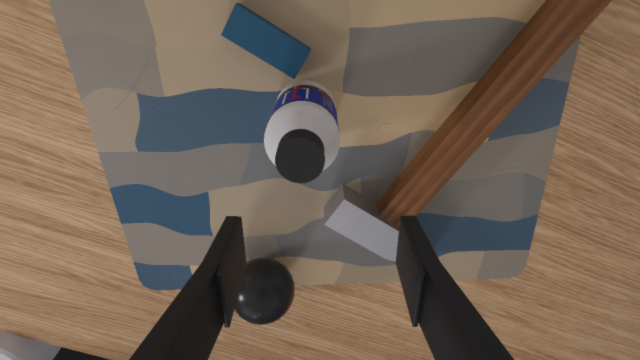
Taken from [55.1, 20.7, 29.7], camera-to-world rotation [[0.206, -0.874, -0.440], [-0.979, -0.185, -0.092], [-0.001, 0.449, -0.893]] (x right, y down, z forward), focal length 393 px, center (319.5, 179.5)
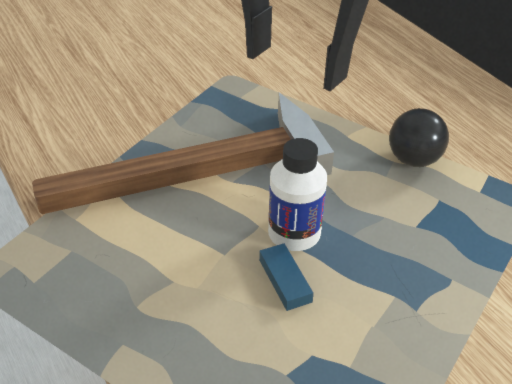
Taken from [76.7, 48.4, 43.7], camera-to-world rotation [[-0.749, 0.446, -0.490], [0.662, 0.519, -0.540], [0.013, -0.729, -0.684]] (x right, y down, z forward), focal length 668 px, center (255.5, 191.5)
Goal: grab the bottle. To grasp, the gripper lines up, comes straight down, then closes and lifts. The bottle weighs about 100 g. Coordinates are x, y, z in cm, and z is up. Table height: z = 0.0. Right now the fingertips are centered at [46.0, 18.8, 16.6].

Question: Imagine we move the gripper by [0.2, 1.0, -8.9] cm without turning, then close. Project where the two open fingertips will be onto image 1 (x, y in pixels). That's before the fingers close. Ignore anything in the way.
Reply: [253, 148] and [357, 148]

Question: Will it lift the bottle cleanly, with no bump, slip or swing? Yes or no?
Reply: Yes

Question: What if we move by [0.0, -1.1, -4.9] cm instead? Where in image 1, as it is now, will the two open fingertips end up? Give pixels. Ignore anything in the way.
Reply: [282, 189] and [401, 189]

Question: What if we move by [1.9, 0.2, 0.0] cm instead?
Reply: [246, 199] and [408, 199]
